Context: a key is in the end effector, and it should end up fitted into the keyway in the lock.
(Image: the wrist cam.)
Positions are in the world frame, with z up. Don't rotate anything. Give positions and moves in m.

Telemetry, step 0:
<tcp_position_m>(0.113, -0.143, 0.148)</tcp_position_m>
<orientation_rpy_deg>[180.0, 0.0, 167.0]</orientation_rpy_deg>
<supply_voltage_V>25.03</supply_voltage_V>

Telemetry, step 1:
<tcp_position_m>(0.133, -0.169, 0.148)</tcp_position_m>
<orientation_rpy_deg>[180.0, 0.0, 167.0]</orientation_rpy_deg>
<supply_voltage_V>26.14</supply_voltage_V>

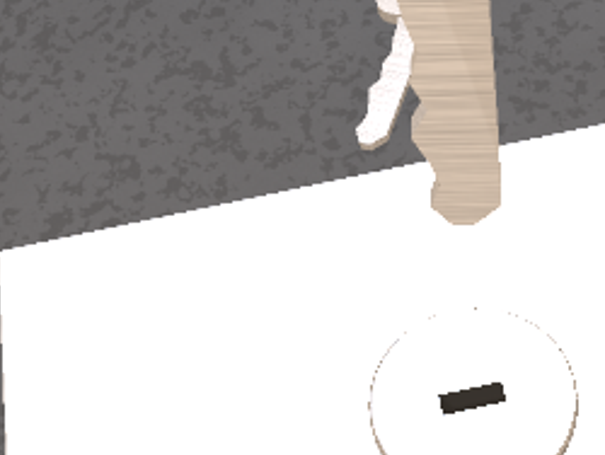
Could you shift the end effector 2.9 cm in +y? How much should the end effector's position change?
(0.000, 0.029, 0.000)
